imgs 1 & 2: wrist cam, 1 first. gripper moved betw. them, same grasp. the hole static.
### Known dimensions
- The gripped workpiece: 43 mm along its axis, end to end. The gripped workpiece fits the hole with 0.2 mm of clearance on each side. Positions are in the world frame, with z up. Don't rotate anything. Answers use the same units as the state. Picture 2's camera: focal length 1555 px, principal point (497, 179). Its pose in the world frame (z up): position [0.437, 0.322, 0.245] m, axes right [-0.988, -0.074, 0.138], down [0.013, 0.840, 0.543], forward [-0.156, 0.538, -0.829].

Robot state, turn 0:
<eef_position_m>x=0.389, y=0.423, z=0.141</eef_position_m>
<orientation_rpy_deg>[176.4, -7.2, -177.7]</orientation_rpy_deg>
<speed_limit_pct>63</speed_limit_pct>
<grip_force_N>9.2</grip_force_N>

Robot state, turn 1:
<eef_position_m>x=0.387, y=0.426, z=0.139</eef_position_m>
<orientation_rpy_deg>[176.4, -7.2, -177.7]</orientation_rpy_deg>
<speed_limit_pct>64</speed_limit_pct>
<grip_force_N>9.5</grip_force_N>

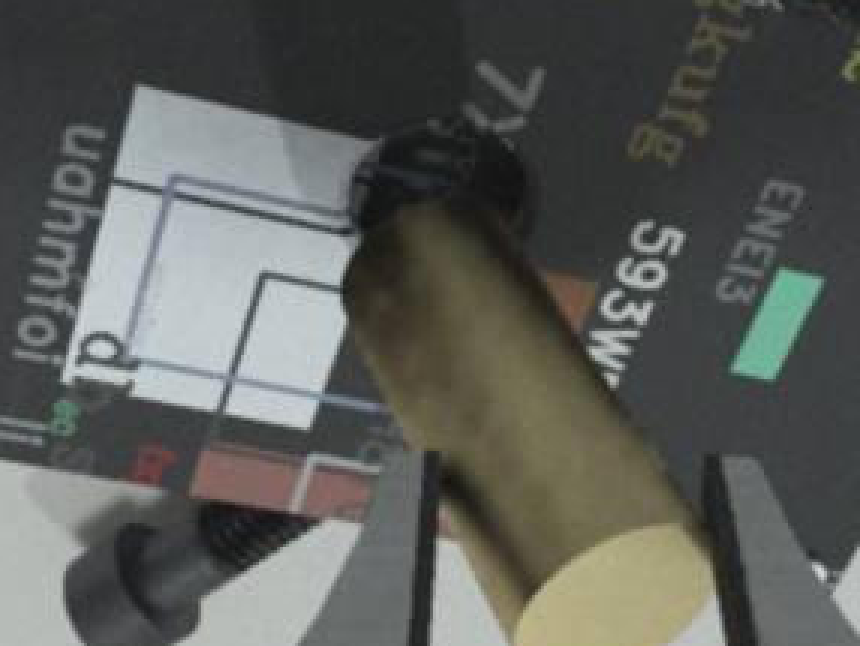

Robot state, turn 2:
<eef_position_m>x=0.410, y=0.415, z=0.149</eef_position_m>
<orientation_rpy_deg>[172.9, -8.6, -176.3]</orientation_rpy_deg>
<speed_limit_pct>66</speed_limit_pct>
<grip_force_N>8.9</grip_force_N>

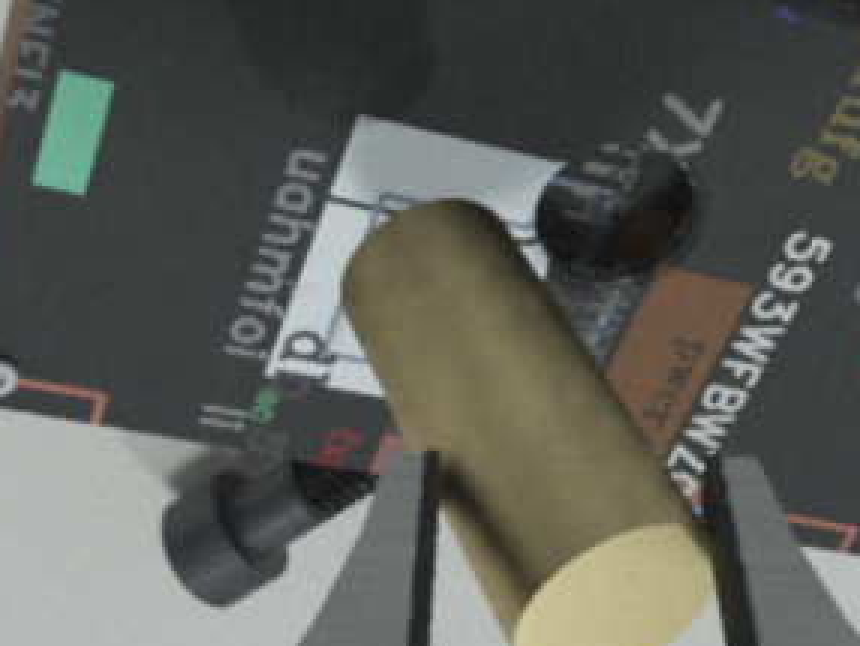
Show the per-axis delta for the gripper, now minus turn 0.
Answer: x=0.021, y=-0.008, z=0.008
